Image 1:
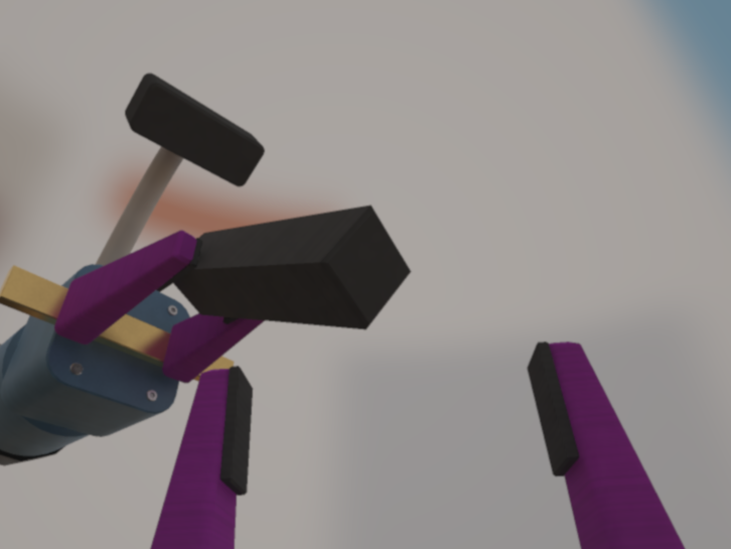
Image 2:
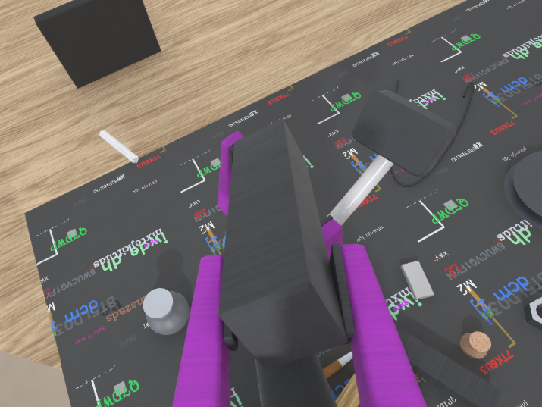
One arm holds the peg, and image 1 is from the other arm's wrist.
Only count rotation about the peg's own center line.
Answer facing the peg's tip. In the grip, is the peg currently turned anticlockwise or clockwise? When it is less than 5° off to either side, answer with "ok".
Clockwise
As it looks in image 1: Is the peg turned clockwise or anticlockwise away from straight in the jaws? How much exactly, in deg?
22° clockwise
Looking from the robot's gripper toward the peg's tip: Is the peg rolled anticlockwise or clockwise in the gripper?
Anticlockwise
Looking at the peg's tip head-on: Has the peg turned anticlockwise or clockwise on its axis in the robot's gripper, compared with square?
Clockwise
